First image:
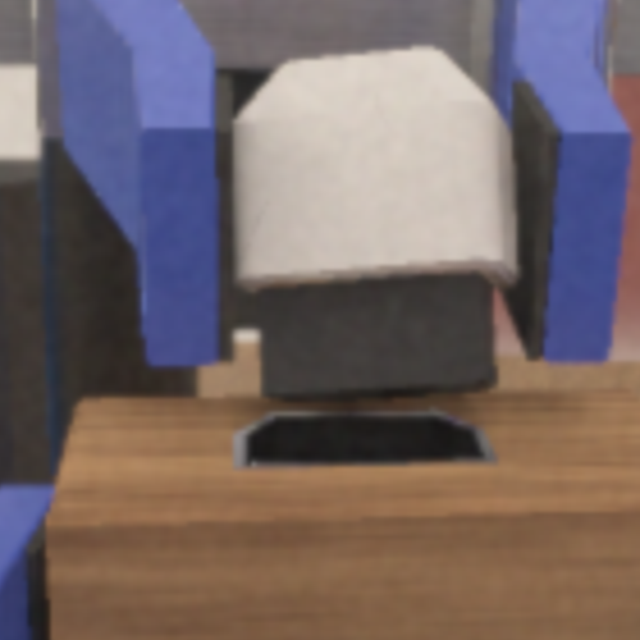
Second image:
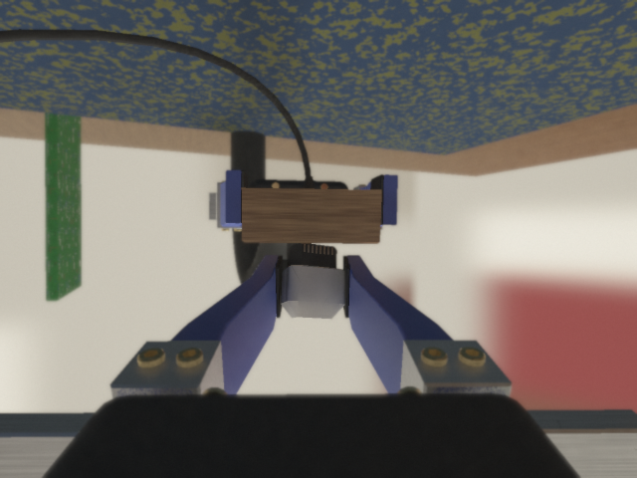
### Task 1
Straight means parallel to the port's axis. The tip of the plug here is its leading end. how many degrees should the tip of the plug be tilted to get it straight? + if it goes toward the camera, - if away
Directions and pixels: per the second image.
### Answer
+21°

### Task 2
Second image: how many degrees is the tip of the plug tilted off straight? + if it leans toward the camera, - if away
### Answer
-21°

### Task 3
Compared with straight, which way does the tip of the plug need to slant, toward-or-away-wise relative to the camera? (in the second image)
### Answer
Toward the camera

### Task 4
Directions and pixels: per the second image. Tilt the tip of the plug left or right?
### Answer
Left

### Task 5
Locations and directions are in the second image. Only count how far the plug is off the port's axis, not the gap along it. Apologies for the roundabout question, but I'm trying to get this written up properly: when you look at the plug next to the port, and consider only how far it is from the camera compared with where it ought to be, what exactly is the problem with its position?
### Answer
It's too close to the camera

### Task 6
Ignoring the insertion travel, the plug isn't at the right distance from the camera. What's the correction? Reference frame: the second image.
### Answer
Move it farther from the camera.

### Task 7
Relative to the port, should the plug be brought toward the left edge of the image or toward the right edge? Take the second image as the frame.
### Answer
It should be brought toward the left edge.

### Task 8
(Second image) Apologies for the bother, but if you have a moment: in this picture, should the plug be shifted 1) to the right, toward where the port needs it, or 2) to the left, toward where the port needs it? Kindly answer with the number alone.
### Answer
2
